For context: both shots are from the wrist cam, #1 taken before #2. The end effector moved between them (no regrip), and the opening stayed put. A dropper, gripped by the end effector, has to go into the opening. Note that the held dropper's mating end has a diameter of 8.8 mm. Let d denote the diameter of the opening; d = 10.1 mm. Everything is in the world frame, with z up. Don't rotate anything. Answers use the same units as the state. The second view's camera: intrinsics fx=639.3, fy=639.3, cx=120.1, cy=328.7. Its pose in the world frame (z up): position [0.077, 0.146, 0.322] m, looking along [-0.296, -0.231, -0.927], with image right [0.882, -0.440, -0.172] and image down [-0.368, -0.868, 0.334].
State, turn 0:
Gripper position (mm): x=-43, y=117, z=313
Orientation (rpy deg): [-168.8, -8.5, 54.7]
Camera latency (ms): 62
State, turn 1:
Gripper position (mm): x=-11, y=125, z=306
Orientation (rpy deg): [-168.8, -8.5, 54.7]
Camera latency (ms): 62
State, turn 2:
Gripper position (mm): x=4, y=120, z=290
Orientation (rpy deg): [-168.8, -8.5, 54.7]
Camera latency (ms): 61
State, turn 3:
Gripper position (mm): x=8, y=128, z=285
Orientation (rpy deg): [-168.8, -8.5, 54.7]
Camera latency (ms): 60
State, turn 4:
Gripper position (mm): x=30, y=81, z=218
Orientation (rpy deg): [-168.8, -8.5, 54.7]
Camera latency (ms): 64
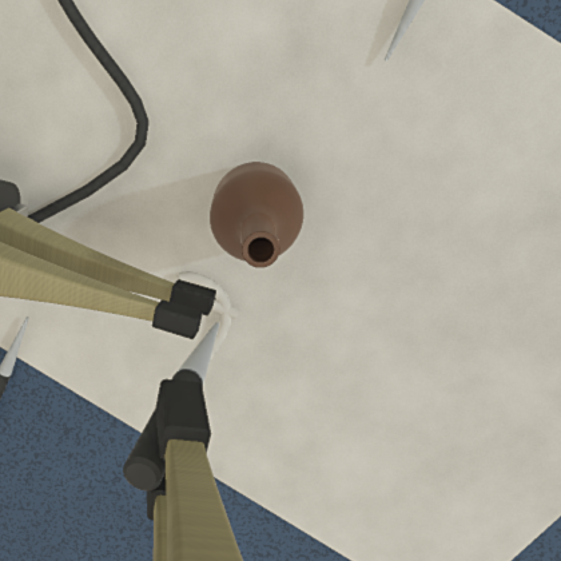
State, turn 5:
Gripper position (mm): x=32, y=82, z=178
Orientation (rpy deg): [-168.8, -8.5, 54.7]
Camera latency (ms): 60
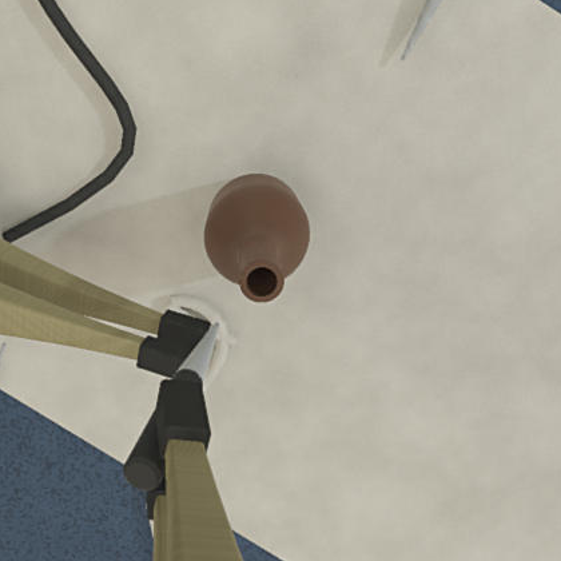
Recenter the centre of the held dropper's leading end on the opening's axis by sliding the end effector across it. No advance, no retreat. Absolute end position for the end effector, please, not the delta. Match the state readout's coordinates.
x=51, y=90, z=178

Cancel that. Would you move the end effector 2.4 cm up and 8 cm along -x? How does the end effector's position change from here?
x=-80, y=0, z=24

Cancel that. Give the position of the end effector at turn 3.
x=8, y=128, z=285

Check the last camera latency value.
60 ms
